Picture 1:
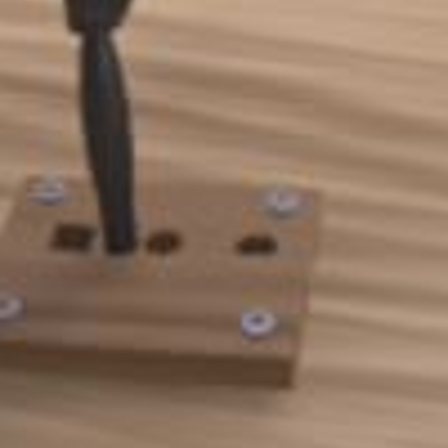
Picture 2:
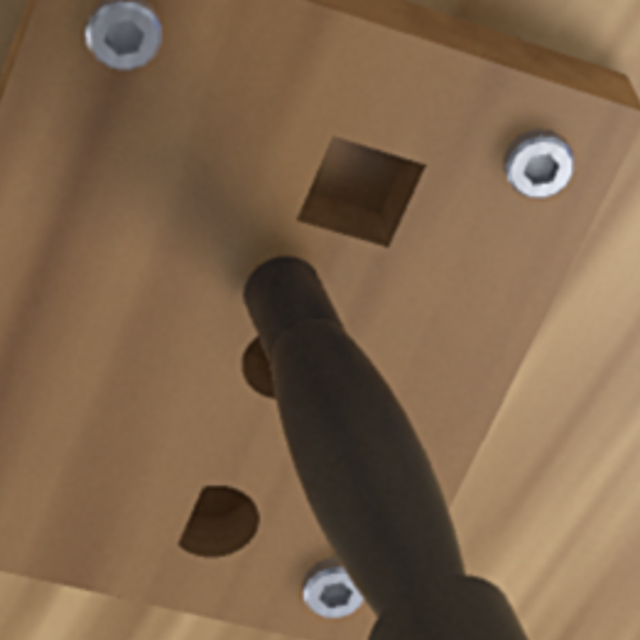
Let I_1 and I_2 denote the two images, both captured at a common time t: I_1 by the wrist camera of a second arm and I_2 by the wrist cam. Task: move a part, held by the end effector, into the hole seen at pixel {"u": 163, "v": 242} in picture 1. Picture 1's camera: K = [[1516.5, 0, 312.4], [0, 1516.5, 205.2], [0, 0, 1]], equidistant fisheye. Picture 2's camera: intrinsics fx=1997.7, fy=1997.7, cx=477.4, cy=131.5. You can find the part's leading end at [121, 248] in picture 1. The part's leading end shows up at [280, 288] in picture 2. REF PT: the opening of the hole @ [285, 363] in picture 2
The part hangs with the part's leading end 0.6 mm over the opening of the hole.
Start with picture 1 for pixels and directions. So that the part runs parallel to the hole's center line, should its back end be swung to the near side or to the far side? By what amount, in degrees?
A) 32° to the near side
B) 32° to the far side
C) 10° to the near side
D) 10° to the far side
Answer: C
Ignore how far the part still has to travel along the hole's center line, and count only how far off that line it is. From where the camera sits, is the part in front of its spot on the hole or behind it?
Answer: in front
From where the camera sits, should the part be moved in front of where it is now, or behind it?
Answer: behind
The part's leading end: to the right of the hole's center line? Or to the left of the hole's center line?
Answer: Left
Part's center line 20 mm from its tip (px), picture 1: [106, 124]
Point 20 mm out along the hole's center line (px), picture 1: [152, 130]
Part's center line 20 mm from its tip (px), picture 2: [362, 466]
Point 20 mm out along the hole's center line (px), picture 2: [309, 550]
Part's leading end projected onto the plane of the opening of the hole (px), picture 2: [280, 283]
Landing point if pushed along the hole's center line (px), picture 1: [121, 251]
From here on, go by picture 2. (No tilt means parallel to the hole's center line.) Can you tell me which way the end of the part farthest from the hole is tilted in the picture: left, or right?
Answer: Right
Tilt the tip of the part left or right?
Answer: Right
